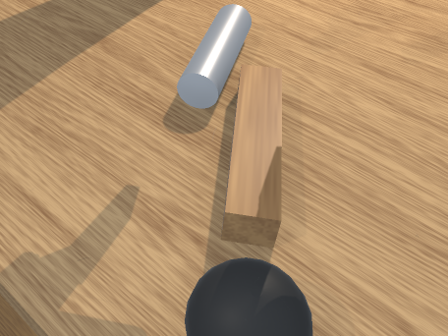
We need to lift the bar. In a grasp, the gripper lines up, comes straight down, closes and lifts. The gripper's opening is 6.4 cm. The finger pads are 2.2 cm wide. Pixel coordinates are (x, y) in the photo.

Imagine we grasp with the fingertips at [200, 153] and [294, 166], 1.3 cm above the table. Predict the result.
It's held firmly, and lifts cleanly.
